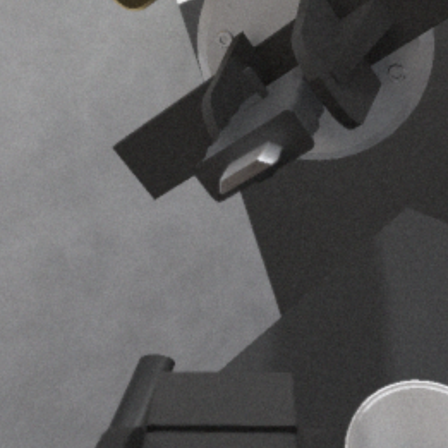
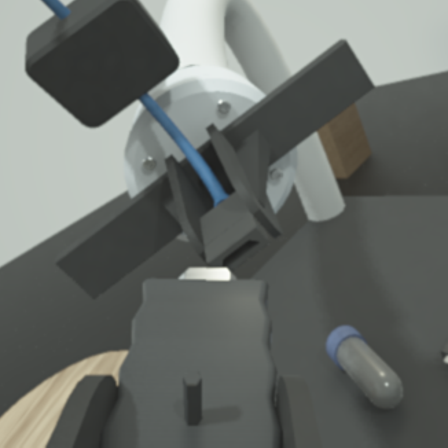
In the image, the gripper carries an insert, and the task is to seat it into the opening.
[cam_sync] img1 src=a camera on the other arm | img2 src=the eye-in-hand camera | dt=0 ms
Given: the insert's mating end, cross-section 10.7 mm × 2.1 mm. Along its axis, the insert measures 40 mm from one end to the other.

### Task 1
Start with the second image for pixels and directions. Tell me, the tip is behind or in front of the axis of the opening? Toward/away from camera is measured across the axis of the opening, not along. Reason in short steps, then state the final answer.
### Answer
The second image: tip at [208, 272], opening at [238, 253]
The first image: tip at [242, 175], opening at [227, 390]
Let g be the gap along the axis, d the offset away from the second image's camera, and s the offset to the right in the second image
s ≈ -6.8 mm
In the second image it looks 1.5 mm out along the axis: 0.53 g + 0.85 d + 0.05 s = 1.5
In the first image it looks 27.8 mm out along the axis: 0.75 g - 0.58 d - 0.32 s = 27.8
Solving: g = 24.2 mm, d = -12.9 mm
Answer: In front

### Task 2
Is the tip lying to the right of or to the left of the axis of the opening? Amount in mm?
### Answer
Left, 6.8 mm

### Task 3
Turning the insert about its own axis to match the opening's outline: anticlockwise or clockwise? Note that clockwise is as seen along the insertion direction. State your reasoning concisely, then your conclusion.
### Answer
Across its tip, its midline runs from [181, 272] to [234, 273]
Matched to the opening, that would run from [187, 284] to [229, 260]
So it's rolled about 37° clockwise
Answer: Anticlockwise

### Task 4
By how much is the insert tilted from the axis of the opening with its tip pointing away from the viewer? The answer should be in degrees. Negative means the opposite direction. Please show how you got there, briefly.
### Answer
Tip at [208, 272]
20 mm back along its center line: [199, 377]
If it were straight, that would be at [222, 361]
The difference has a component of 11.0 px away from the viewer
At about 6.32 px/mm, that's 11.0 / 6.32 = 1.7 mm
Its rear end leans asin(1.7 / 20) = 5° that way, so its tip points toward the viewer
Answer: -5

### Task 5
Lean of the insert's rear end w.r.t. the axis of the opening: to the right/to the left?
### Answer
Left

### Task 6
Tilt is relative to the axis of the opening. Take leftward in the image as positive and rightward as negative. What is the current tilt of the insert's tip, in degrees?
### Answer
-10°

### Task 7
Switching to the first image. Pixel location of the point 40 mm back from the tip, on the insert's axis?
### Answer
[286, 92]

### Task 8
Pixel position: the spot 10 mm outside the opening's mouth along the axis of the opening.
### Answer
[232, 326]

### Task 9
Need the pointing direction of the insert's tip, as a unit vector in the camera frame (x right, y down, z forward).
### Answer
[-0.18, 0.37, -0.91]

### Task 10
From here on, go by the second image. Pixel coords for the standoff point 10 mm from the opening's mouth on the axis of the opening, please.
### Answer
[246, 277]

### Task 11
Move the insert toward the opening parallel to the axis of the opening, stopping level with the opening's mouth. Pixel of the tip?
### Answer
[198, 211]

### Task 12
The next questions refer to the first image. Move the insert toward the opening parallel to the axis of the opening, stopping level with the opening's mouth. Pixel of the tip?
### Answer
[233, 284]

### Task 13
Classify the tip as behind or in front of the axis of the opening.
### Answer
In front

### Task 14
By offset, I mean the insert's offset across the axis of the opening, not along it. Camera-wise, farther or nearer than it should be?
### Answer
Nearer
